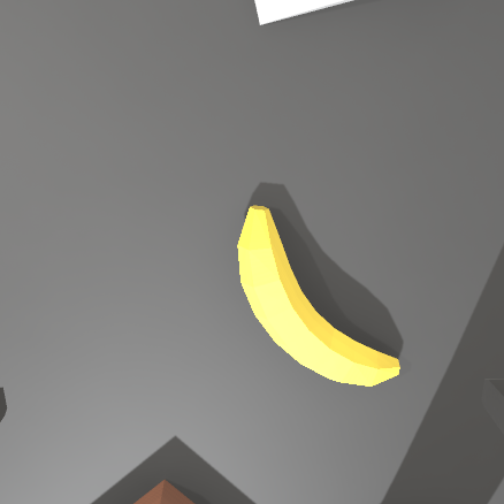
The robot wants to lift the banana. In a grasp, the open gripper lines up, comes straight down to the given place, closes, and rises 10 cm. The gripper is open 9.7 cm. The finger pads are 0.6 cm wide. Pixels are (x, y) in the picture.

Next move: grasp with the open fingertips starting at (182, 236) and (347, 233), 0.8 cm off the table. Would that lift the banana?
Yes.
